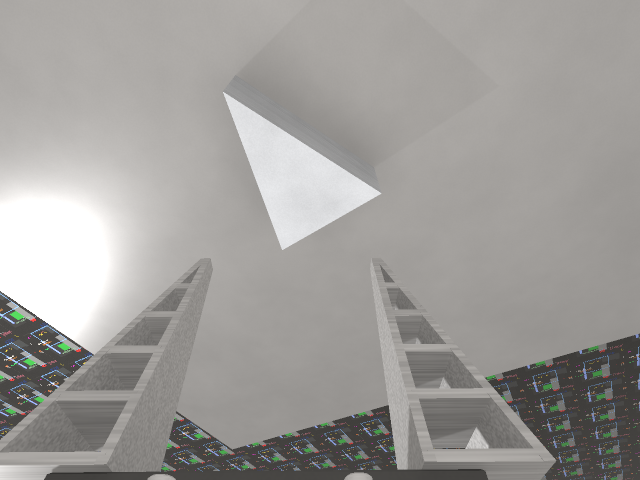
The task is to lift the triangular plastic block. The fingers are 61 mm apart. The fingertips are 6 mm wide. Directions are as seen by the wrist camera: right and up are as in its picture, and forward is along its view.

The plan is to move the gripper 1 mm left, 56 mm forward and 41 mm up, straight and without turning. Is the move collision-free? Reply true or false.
true
